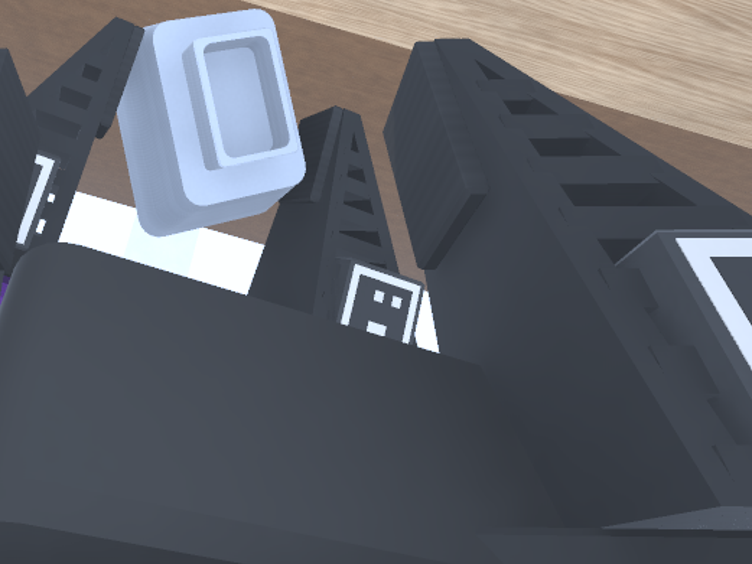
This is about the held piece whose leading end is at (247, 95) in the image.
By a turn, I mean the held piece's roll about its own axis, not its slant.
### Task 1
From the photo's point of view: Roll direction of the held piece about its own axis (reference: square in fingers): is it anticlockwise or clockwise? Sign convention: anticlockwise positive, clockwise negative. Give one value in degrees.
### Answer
31
